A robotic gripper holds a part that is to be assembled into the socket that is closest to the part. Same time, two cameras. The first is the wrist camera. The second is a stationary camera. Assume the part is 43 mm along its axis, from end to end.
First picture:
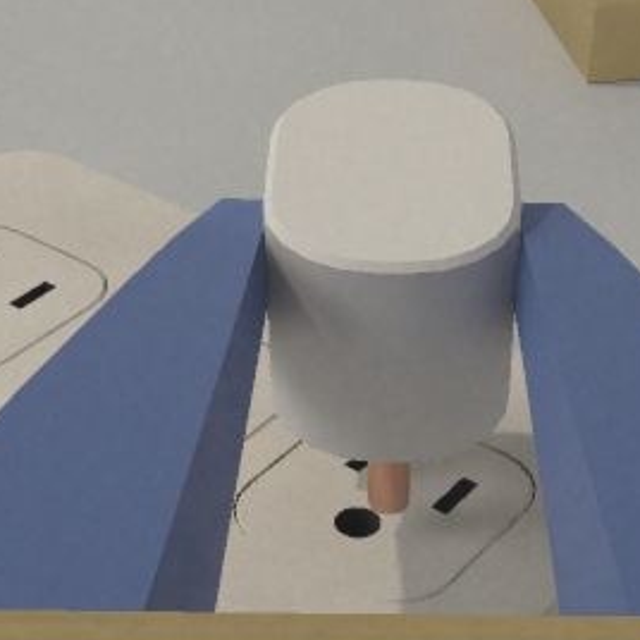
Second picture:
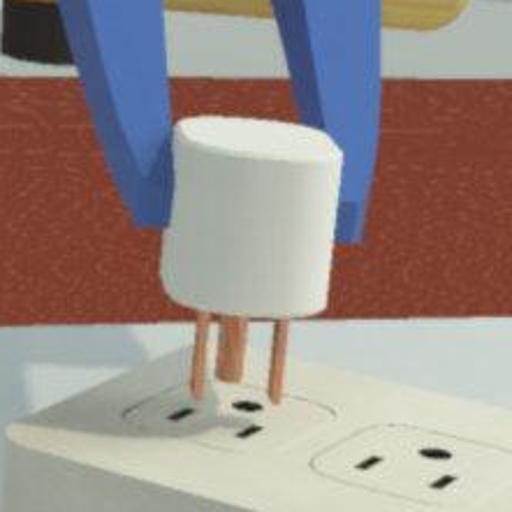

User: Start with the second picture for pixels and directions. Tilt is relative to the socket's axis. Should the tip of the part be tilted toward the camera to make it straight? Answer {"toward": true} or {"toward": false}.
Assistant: {"toward": false}
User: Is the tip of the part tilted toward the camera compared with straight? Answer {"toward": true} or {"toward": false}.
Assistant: {"toward": true}
